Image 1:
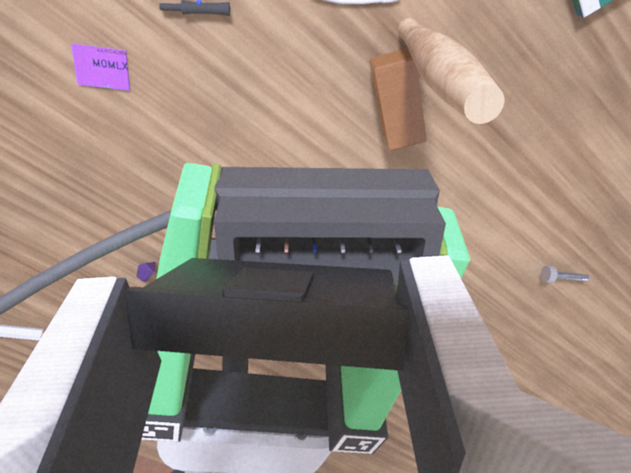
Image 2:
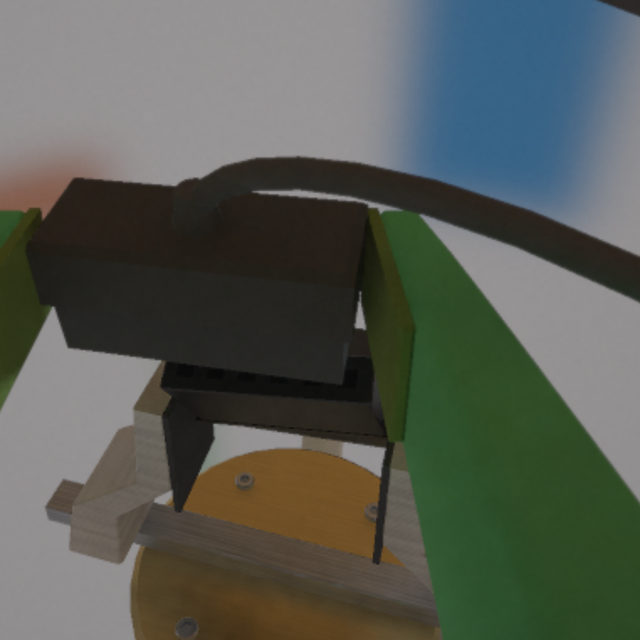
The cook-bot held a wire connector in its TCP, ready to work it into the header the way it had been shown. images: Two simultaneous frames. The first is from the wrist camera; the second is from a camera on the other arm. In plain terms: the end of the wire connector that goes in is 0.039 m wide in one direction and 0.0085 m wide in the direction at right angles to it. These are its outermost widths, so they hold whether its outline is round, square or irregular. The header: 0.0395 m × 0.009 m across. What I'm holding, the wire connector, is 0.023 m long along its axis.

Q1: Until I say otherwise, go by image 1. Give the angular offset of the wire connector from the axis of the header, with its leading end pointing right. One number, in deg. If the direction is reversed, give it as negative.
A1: +7.2

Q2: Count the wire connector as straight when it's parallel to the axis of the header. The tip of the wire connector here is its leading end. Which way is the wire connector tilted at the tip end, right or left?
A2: Right

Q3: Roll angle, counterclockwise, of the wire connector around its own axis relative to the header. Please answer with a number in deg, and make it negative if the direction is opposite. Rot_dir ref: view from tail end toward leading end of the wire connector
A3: +0.4

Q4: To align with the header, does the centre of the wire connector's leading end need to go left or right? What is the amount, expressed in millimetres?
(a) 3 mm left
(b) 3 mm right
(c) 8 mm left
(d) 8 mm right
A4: d

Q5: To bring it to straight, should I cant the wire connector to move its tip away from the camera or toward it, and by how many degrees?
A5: Tip toward the camera, 23.1°

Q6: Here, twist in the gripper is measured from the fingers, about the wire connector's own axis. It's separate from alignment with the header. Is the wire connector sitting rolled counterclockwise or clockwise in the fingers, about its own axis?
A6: Clockwise
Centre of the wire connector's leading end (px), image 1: (288, 284)
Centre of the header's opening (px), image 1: (329, 255)
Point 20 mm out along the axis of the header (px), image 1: (336, 322)
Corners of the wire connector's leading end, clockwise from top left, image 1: (189, 257), (392, 269), (389, 313), (189, 299)
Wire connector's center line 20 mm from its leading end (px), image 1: (266, 321)
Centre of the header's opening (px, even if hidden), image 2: (213, 329)
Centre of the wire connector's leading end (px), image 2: (263, 373)
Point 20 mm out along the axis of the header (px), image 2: (223, 402)
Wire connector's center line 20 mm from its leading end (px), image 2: (291, 404)
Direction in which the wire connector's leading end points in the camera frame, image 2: [-0.26, -0.49, -0.83]
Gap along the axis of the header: 9 mm
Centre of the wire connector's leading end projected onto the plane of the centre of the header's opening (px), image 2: (260, 337)
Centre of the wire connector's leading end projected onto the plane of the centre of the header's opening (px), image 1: (288, 256)

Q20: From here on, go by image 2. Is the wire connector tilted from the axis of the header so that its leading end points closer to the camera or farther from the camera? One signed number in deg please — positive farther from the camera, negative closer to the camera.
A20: -19.0

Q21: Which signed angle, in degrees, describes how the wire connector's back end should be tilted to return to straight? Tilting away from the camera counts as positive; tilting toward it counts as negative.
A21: -19.0°
